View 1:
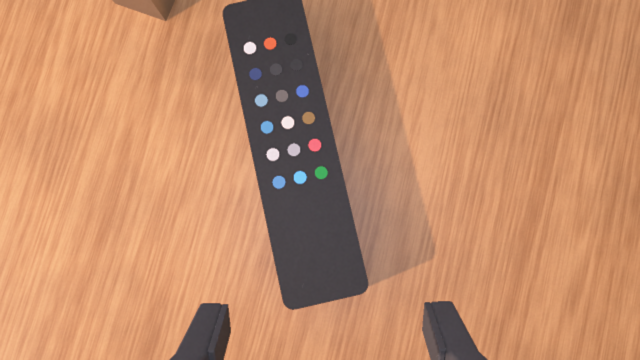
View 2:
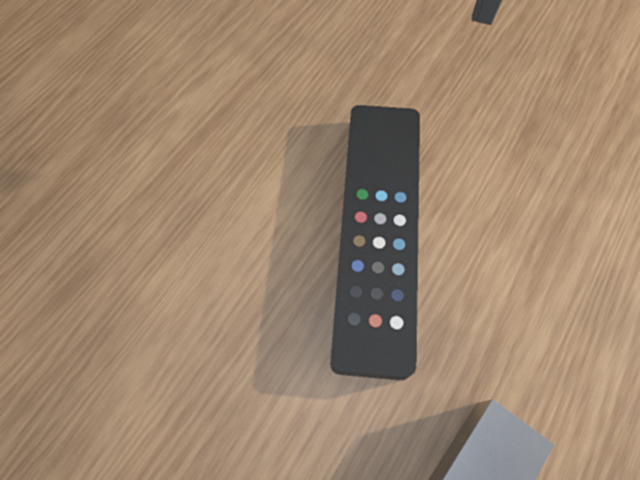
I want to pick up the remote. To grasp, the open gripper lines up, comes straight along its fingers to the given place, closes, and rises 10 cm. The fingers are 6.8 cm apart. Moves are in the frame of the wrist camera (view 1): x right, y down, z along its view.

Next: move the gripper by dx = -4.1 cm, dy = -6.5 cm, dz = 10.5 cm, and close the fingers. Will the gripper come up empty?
Yes.

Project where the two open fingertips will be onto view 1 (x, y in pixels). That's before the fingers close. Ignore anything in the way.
(193, 150) and (311, 149)

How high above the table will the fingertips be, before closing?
1.3 cm

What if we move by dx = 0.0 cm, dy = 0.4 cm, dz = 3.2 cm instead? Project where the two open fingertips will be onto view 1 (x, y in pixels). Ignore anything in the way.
(244, 304) and (406, 302)

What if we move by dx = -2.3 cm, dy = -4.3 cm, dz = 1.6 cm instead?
(178, 194) and (354, 192)

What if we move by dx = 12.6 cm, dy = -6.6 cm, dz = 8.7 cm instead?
(495, 147) and (622, 146)

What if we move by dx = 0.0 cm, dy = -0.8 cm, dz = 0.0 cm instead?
(230, 294) and (422, 292)
